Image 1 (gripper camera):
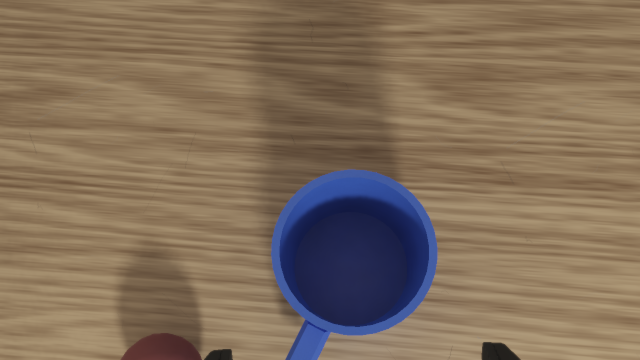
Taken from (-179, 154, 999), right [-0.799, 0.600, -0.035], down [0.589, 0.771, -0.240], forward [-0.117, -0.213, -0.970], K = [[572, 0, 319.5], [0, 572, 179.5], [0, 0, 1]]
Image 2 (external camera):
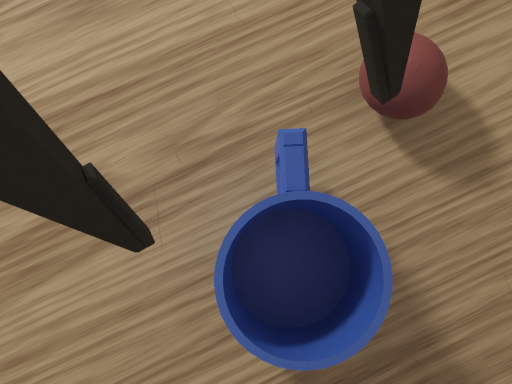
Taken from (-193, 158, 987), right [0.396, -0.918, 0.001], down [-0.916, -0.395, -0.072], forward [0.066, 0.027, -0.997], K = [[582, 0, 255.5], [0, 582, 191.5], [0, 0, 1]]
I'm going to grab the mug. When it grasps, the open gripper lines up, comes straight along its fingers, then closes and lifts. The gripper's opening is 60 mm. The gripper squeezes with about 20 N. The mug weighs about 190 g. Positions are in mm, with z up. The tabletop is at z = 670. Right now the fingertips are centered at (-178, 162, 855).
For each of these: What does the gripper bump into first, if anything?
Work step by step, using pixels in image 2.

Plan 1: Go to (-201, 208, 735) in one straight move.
Path of the gripper's tip: (265, 167) to (143, 206)
Height above the table: 185 mm to 65 mm
Nothing is in the way.
Answer: Nothing
